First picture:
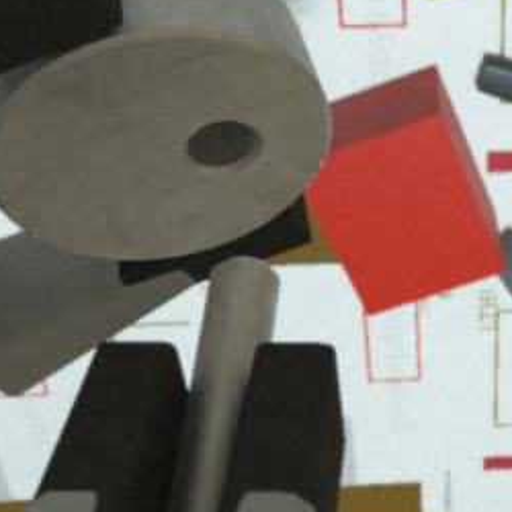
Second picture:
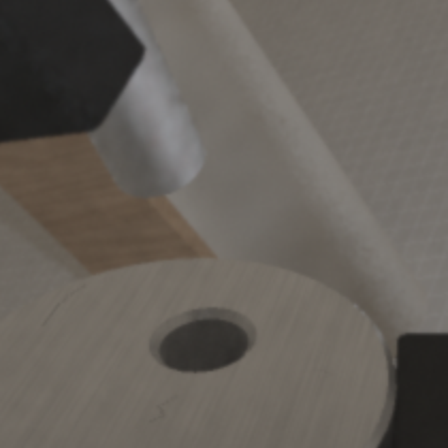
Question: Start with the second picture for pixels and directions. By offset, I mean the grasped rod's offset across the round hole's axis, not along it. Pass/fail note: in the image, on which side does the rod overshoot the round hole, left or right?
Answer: Left

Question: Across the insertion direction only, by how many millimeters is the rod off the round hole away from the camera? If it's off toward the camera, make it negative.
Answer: -1 mm

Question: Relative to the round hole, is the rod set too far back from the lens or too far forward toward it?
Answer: Too far forward toward the lens, 1 mm.

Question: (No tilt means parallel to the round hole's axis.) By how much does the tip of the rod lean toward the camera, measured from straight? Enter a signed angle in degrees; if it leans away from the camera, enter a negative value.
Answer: -17°

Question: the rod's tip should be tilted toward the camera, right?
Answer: yes

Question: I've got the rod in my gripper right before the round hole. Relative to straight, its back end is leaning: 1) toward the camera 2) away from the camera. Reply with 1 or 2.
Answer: 1

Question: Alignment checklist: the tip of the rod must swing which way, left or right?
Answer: left

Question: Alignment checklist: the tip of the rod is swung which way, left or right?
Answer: right

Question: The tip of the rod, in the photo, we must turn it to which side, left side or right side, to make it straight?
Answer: left
